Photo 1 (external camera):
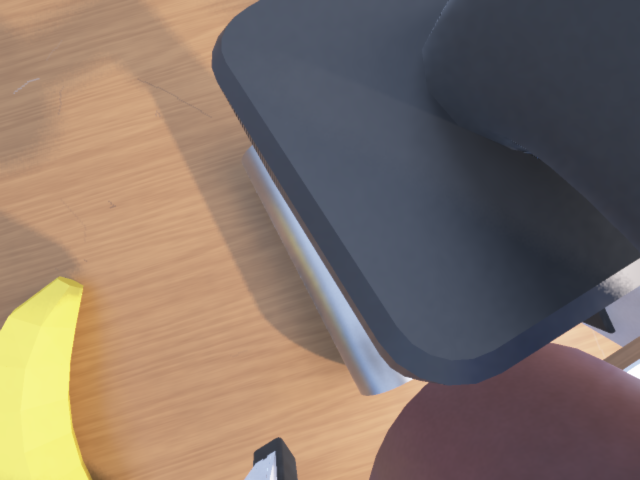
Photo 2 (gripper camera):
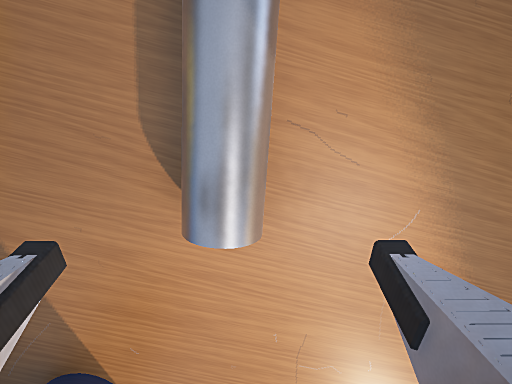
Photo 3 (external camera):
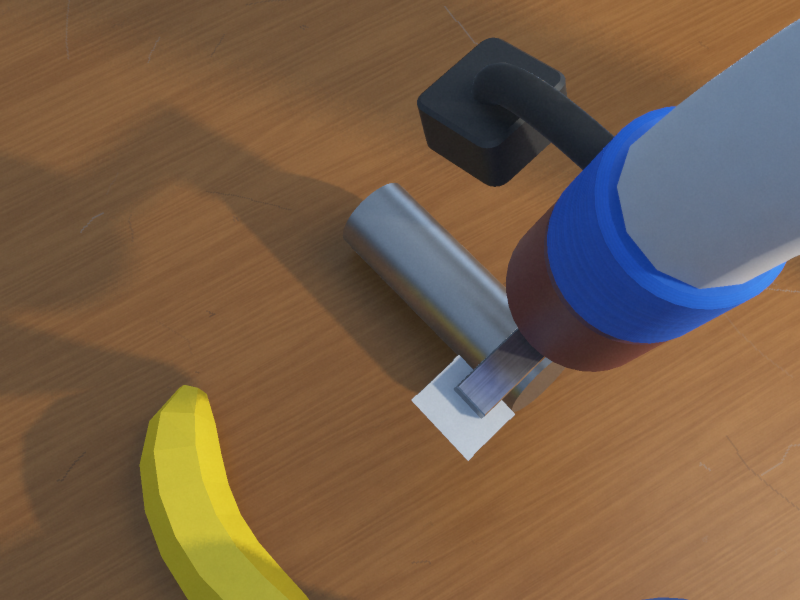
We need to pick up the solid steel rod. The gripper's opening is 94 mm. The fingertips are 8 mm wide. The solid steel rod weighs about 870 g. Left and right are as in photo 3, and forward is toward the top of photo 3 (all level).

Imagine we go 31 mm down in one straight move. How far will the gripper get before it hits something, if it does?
All the way
